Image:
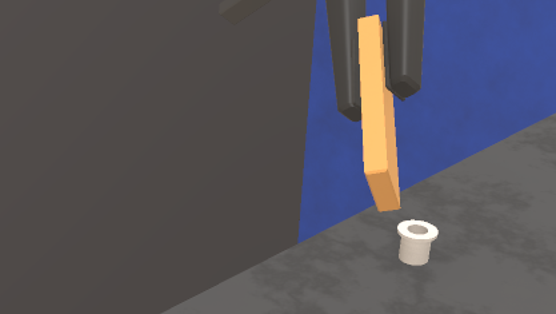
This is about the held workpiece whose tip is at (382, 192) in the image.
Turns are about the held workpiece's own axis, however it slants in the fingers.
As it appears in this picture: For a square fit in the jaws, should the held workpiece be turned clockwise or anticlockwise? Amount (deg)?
Anticlockwise, 26 degrees

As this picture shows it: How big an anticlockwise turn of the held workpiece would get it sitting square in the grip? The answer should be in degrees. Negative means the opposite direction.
26

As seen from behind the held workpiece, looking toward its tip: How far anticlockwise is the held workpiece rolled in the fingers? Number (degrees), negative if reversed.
26

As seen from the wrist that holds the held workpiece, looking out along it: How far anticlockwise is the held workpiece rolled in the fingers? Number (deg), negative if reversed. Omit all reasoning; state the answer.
26
